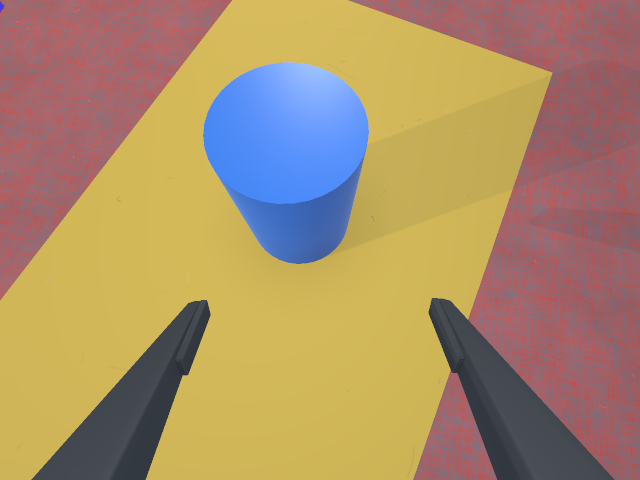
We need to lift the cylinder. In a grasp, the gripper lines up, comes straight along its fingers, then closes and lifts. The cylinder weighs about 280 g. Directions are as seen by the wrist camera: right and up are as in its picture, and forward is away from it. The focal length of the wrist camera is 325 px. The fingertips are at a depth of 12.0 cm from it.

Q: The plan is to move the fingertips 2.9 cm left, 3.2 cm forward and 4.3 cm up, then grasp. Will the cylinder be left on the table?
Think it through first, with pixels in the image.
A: Open fingertips: (170, 199) and (343, 198)
Their height above the table: 6.3 cm
Way in: a finger hits the cylinder at (345, 200).
Answer: Yes.

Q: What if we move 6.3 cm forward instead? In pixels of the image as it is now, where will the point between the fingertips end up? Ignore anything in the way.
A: (319, 283)
